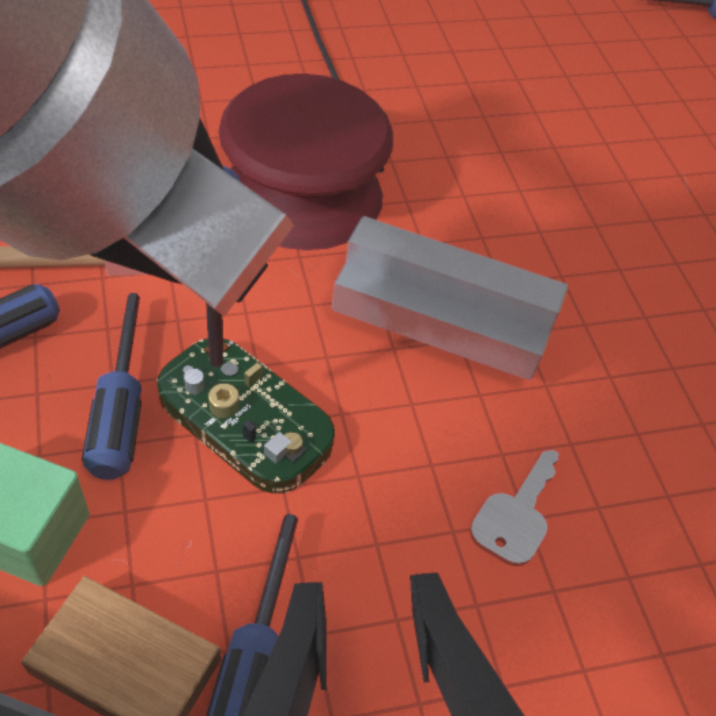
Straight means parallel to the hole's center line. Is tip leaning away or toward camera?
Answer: away
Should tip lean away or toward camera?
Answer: toward
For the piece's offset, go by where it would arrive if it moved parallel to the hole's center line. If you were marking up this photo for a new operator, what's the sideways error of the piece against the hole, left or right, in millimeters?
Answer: Left, 1.9 mm
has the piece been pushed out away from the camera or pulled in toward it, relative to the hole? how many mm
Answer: pulled in toward the camera, 1.7 mm
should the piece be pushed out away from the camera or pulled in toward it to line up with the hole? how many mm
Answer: pushed out away from the camera, 1.7 mm
